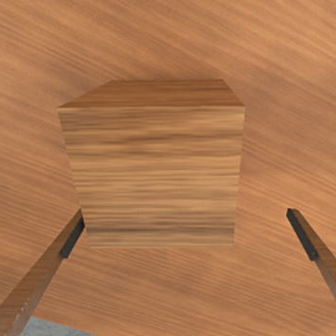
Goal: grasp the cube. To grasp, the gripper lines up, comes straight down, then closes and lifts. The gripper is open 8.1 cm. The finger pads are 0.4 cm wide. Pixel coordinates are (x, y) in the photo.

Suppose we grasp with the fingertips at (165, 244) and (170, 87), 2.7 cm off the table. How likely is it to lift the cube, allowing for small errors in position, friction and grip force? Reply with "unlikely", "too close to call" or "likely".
too close to call
